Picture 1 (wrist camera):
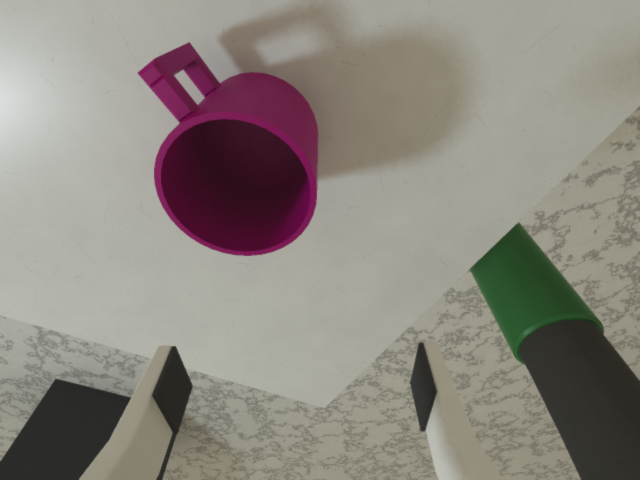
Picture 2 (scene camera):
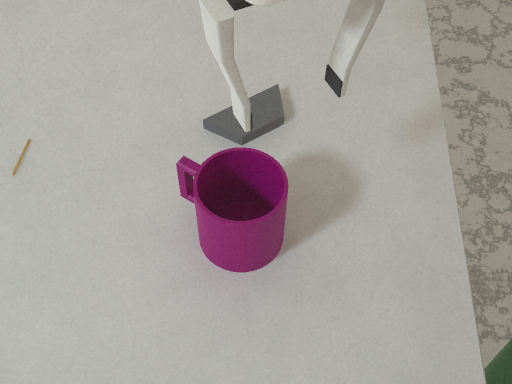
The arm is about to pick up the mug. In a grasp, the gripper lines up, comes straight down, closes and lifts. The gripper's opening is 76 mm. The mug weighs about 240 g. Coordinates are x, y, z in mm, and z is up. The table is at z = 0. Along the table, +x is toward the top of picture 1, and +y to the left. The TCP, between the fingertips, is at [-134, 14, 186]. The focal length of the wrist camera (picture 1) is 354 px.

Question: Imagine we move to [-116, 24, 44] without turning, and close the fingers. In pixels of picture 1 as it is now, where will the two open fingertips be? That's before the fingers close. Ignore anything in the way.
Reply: [234, 150] and [355, 147]

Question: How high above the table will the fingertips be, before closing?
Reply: 44 mm

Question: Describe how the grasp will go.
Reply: It's held firmly, and lifts cleanly.

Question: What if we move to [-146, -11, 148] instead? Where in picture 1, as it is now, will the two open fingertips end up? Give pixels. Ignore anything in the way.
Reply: [276, 307] and [450, 304]

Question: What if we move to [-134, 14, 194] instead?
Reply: [177, 389] and [419, 386]

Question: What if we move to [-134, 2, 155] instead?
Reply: [239, 299] and [428, 296]

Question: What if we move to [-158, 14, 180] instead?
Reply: [204, 390] and [400, 387]

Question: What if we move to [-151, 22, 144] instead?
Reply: [206, 307] and [372, 304]

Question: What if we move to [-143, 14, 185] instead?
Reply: [192, 378] and [409, 375]
